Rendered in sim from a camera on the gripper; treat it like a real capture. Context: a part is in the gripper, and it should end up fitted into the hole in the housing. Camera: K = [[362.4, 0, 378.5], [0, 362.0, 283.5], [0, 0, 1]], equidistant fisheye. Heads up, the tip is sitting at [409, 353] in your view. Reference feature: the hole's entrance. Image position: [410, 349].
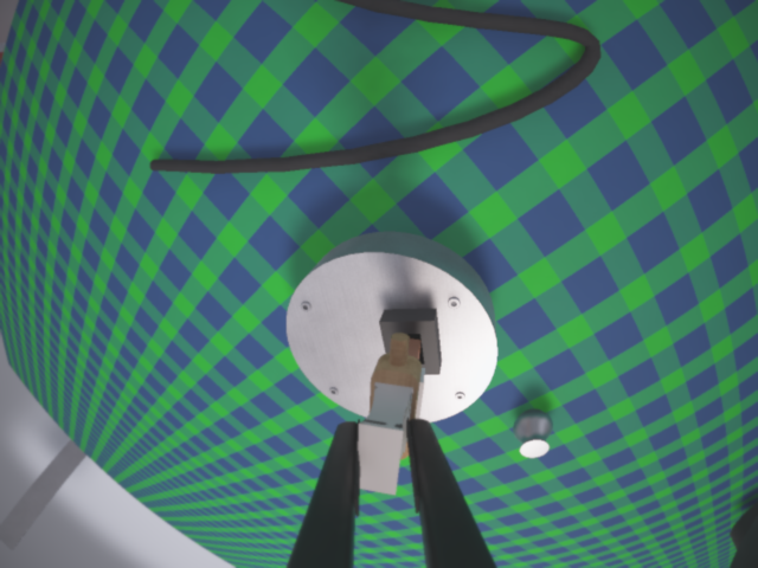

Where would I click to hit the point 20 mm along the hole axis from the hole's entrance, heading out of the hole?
[401, 384]

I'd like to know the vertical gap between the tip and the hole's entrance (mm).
5 mm

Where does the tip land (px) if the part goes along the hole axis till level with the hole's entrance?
[411, 345]

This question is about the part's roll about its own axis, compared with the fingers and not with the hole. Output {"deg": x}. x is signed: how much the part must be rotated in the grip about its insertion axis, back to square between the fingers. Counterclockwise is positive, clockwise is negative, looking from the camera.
{"deg": 5}

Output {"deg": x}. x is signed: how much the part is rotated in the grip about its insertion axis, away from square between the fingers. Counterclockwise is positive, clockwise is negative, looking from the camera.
{"deg": -5}

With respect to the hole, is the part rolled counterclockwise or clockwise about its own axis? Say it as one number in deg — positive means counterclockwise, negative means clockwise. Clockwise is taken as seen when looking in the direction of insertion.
-11

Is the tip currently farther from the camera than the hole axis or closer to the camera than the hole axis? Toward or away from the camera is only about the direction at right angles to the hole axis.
Closer

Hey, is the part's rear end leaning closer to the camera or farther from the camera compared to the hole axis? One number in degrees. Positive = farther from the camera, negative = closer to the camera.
-10

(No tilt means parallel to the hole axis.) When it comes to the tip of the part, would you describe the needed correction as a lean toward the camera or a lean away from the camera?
Toward

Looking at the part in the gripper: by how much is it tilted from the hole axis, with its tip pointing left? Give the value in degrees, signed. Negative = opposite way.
0
